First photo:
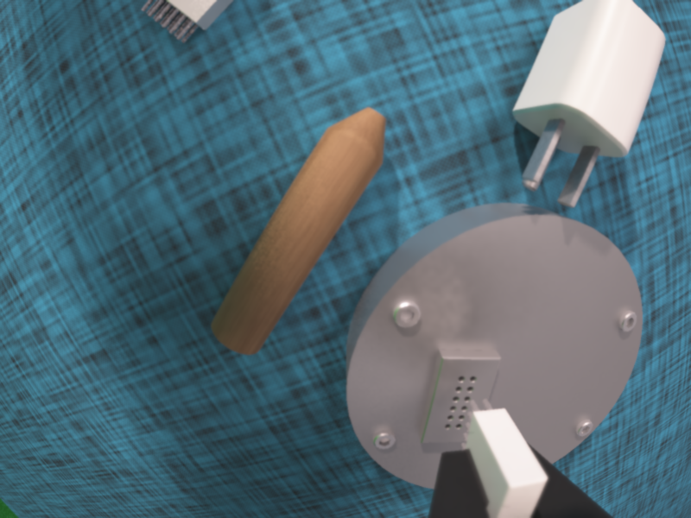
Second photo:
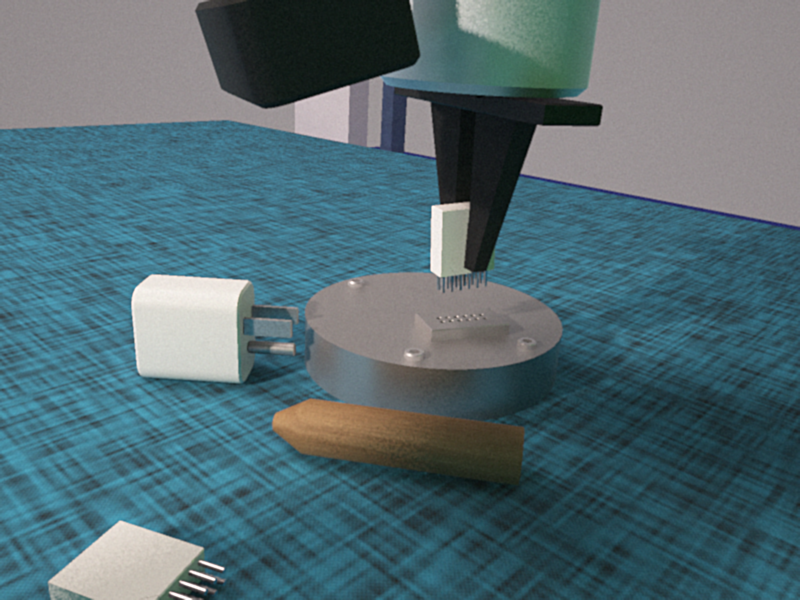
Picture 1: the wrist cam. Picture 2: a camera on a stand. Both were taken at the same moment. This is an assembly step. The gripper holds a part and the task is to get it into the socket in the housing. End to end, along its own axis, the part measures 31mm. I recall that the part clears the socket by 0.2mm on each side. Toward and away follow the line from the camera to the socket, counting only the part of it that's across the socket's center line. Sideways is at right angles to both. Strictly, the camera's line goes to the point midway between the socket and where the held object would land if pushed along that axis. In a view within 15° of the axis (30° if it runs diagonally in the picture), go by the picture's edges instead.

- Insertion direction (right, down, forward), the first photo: [0.00, -0.29, 0.96]
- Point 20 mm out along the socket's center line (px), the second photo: x=466, y=267
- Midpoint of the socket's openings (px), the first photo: x=460, y=404

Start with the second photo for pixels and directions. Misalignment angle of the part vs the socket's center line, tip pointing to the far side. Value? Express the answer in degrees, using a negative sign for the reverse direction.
2

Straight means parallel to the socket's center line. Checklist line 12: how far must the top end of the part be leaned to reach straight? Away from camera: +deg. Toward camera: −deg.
2°
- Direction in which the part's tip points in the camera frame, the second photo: [0.00, 0.93, 0.37]
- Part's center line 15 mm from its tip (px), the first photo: x=490, y=467

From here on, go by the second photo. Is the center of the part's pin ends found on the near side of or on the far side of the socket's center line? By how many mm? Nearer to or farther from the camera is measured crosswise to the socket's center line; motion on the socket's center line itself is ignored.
0.6 mm to the near side
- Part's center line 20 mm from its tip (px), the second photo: x=463, y=235
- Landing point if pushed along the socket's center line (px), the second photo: x=459, y=318

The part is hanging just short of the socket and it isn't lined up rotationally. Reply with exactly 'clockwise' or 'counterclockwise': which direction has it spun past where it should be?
counterclockwise

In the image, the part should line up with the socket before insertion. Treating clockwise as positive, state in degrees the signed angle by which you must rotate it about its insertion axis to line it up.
+5°

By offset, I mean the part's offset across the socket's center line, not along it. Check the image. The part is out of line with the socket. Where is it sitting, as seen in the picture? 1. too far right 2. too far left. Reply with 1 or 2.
2

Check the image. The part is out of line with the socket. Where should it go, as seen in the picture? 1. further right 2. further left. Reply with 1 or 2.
1
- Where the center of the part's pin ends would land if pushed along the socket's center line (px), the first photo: x=460, y=400
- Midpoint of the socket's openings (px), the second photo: x=462, y=318
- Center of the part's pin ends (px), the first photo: x=472, y=429
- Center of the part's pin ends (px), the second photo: x=461, y=287

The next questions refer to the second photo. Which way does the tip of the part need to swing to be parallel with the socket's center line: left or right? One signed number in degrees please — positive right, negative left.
-3

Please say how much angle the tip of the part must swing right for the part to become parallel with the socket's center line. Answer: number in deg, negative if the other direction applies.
-3
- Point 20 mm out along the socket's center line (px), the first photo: x=479, y=452

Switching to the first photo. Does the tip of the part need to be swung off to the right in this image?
Yes.
